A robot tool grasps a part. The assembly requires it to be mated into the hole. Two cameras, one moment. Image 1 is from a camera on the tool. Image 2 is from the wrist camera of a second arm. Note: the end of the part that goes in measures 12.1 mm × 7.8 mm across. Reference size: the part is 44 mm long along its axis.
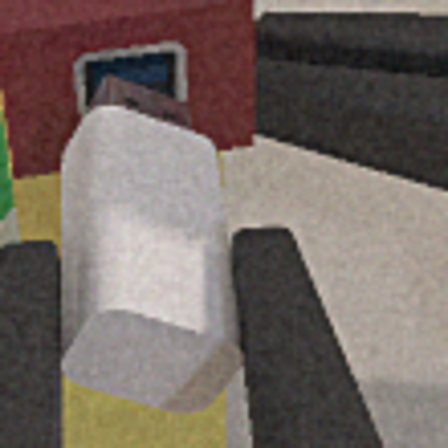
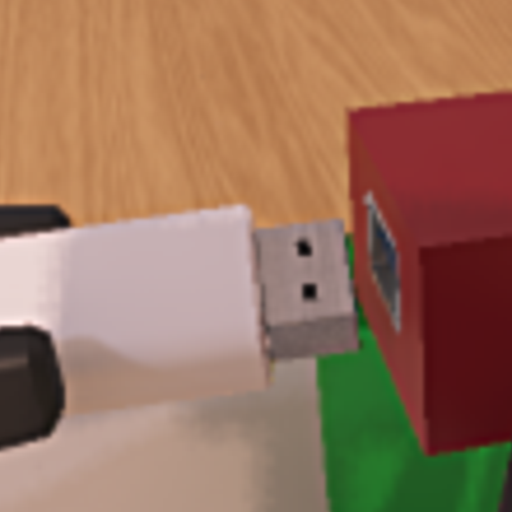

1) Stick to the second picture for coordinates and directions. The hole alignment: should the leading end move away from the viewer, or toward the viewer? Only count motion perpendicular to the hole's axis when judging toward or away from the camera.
Toward
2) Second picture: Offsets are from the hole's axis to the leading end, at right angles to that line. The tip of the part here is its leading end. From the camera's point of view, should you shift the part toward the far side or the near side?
The near side
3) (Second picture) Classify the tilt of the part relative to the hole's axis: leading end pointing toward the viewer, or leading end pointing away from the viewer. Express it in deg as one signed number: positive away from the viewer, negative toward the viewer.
-7
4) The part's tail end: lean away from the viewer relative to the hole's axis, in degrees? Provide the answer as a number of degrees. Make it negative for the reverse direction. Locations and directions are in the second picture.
+7
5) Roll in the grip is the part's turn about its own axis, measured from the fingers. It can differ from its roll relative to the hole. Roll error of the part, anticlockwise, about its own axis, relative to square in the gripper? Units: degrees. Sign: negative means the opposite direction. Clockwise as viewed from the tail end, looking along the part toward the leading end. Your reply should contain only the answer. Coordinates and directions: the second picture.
-28
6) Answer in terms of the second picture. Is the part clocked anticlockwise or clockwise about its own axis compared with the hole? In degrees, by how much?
Clockwise, 28°
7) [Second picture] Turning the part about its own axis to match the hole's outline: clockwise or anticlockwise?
Anticlockwise
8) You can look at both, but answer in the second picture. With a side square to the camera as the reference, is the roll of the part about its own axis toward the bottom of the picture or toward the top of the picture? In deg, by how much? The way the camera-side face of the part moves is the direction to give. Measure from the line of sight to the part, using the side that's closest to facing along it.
Up, 32°
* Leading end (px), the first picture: (135,110)
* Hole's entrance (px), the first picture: (130,81)
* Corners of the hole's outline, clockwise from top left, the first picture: (82,62), (176,49), (178,100), (87,112)
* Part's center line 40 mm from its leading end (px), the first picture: (149,334)
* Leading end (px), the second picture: (351,284)
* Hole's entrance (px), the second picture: (383,260)
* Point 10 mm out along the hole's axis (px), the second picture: (287,274)
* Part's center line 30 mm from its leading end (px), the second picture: (67,322)
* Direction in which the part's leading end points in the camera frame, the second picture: [0.99, -0.13, 0.10]
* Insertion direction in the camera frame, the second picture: [0.96, -0.16, 0.22]
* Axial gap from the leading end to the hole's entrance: 3.4 mm
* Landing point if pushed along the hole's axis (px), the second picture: (384,279)
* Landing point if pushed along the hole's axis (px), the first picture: (131,95)
